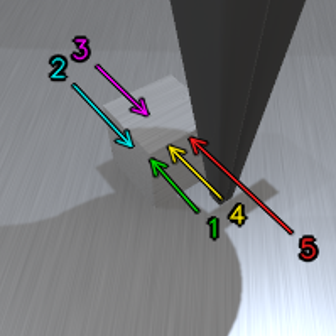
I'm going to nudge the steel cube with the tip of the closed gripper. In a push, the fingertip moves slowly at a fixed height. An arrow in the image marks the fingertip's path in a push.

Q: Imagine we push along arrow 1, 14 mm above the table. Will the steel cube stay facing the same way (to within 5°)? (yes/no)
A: no
